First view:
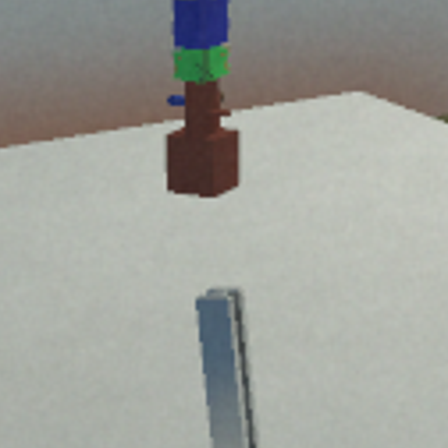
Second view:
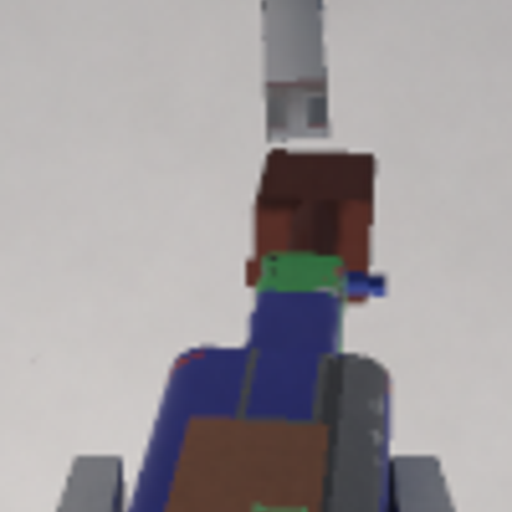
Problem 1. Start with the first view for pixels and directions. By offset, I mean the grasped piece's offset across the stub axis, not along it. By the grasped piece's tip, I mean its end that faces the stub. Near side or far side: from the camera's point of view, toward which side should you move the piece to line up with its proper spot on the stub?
Near side

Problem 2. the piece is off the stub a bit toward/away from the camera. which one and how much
away, 2.9 mm

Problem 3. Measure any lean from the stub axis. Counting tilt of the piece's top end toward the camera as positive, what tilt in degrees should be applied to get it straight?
-2°

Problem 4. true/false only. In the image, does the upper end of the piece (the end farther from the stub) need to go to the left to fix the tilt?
true

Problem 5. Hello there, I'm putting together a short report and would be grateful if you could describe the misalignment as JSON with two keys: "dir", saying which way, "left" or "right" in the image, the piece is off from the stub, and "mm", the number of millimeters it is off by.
{"dir": "left", "mm": 1.1}

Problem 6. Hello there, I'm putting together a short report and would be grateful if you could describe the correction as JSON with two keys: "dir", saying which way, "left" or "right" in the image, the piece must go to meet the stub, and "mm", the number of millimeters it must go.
{"dir": "right", "mm": 1.1}

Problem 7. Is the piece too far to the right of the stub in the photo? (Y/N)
N
